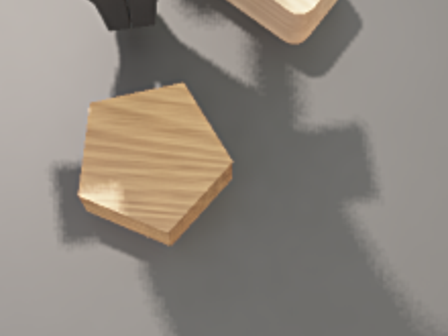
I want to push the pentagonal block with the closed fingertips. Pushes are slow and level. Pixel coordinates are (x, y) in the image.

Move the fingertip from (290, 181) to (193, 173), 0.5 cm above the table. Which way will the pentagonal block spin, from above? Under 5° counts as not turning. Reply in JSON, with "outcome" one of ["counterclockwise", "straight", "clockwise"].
{"outcome": "straight"}
